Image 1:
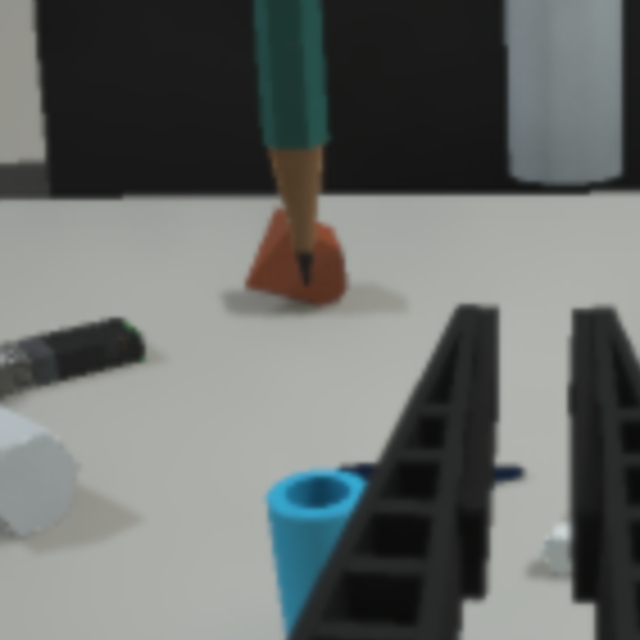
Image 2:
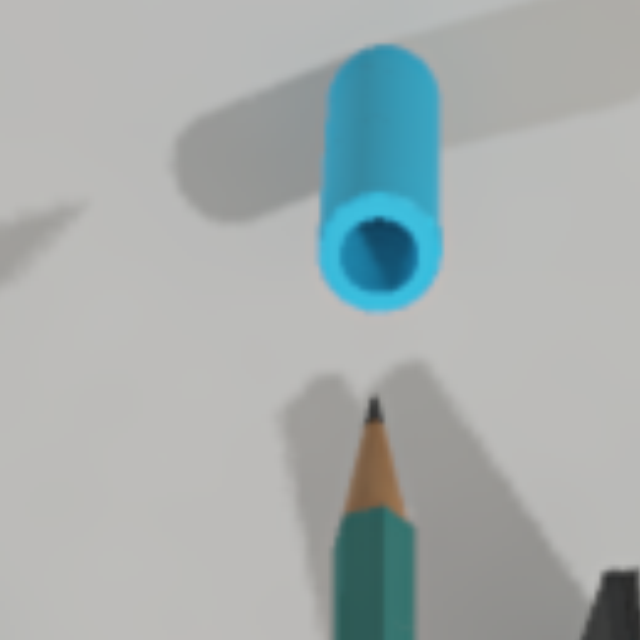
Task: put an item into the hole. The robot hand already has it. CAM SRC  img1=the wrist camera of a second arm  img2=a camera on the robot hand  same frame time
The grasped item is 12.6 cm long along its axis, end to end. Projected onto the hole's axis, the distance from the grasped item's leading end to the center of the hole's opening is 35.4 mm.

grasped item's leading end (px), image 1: [307, 283]
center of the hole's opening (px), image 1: [317, 492]
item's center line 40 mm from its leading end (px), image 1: [288, 30]
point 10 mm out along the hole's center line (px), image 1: [312, 438]
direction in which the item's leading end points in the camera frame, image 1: [0.01, 0.94, 0.33]
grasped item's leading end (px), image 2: [374, 398]
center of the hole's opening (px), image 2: [379, 256]
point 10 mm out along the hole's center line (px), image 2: [378, 300]
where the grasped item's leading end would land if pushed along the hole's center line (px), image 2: [379, 233]
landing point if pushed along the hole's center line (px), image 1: [324, 483]
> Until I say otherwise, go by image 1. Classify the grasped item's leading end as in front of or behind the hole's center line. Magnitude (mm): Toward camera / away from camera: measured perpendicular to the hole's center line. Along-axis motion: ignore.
behind, 3.1 mm
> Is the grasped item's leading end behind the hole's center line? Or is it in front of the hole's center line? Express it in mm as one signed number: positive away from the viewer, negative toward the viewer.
3.1
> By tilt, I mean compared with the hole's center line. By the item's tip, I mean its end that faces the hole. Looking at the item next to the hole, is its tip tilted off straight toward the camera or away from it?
Its tip is tilted off away from the camera.
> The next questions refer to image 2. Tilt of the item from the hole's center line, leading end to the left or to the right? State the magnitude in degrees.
left, 1 degree
